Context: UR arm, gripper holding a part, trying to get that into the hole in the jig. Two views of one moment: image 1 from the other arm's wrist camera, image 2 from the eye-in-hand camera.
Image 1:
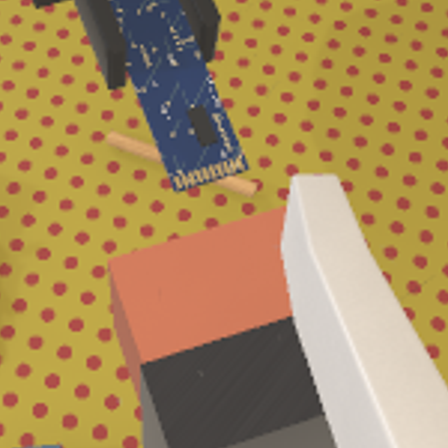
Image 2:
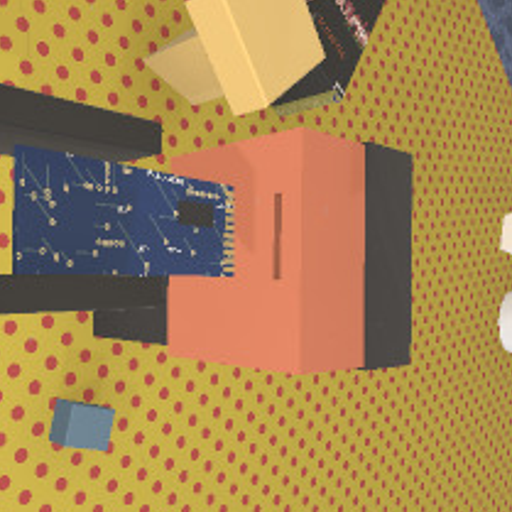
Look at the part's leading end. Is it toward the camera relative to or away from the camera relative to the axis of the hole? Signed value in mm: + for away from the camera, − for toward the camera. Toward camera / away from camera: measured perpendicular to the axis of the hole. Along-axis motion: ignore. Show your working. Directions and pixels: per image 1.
Image 1: tip at (212, 180), hole at (234, 233)
Image 2: tip at (231, 231), hole at (276, 236)
Let g be the gap along the axis, d the offset away from image 1's camera, and s the offset to the right in image 1
s ≈ 0.0 mm
In image 1 it looks 15.5 mm out along the axis: 0.92 g - 0.4 d = 15.5
In image 2 it looks 10.6 mm out along the axis: 0.62 g + 0.78 d - 0.1 s = 10.6
Solving: g = 16.9 mm, d = 0.1 mm
Answer: 0.1

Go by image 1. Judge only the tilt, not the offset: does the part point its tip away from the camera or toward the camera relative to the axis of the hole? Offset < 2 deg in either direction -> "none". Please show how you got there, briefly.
Tip at (212, 180)
50 mm back along its center line: (151, 29)
If it were straight, that would be at (153, 43)
The difference has a component of 15.3 px toward the camera
At about 2.12 px/mm, that's 15.3 / 2.12 = 7.2 mm
Its tail end leans asin(7.2 / 50) = 8° that way, so its tip points away from the camera
Answer: away

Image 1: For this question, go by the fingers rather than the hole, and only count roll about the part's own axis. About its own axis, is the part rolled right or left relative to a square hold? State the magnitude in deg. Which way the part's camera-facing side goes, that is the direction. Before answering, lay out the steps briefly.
Across its tip, its midline runs from (175, 192) to (249, 169)
Square in the fingers, that would run from (175, 192) to (249, 169)
So it's rolled about 0°
Answer: 0 deg
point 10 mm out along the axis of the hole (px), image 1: (221, 202)
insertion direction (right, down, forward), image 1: [0.31, 0.84, -0.44]
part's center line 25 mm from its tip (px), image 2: (164, 224)
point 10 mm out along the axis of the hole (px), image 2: (250, 233)
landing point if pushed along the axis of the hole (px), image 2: (276, 236)
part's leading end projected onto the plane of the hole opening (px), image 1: (234, 233)
